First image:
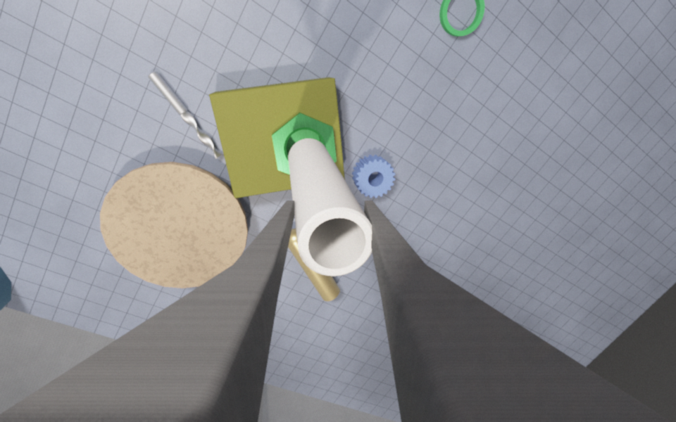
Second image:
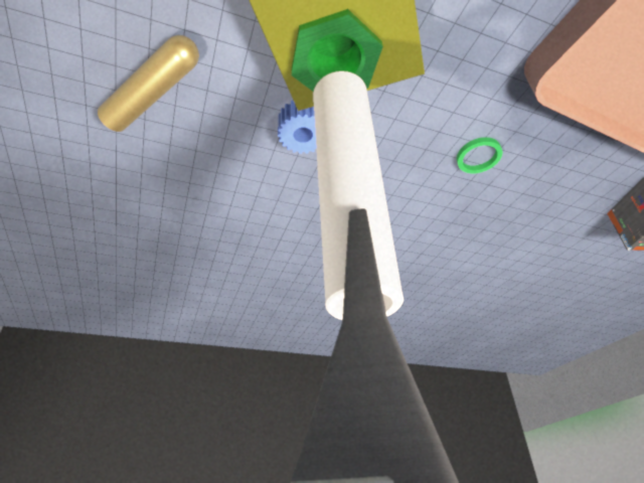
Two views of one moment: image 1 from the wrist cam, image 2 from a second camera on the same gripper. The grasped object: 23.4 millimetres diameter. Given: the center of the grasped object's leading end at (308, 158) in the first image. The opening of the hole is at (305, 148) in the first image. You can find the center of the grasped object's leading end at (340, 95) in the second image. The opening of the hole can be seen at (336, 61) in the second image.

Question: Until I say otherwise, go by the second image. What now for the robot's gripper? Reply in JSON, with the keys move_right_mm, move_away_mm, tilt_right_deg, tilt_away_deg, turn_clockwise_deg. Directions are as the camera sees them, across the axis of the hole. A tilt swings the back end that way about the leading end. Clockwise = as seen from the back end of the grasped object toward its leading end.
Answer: {"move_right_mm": 0.0, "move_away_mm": 0.0, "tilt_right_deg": 0, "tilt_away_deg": 0, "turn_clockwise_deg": 0}

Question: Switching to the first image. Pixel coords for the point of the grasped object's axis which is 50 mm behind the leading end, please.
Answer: (318, 187)

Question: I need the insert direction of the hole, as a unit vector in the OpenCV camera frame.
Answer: [-0.15, -0.40, 0.91]

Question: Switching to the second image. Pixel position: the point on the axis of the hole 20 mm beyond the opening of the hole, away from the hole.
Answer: (339, 87)

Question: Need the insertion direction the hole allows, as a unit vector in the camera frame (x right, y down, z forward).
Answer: [-0.05, -0.82, 0.58]

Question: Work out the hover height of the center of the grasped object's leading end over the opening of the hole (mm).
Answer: 25.7 mm

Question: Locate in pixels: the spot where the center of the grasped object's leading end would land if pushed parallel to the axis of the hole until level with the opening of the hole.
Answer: (336, 61)

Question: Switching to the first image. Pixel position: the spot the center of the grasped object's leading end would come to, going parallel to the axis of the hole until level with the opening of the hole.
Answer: (305, 148)
